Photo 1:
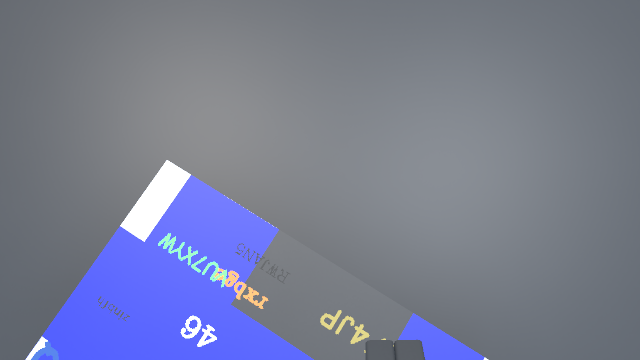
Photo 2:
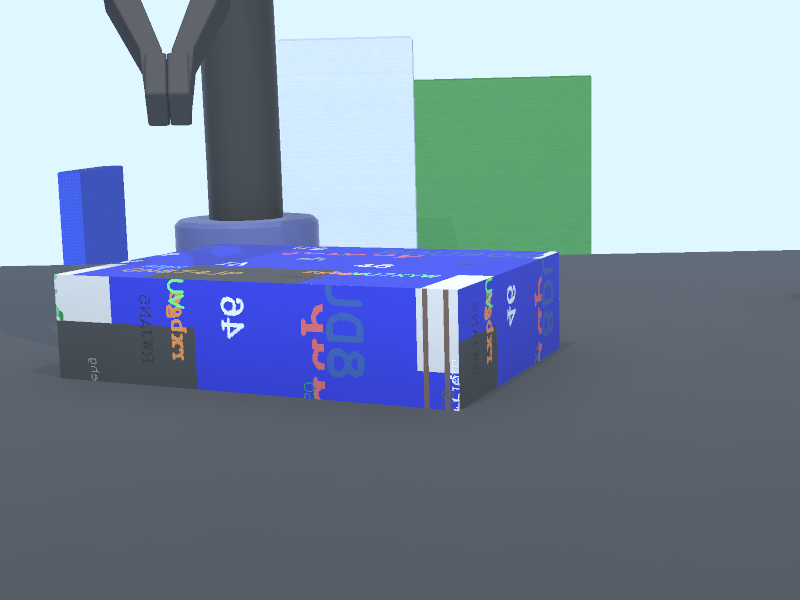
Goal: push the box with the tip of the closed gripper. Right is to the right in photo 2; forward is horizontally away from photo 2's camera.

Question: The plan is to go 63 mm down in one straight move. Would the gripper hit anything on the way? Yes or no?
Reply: Yes
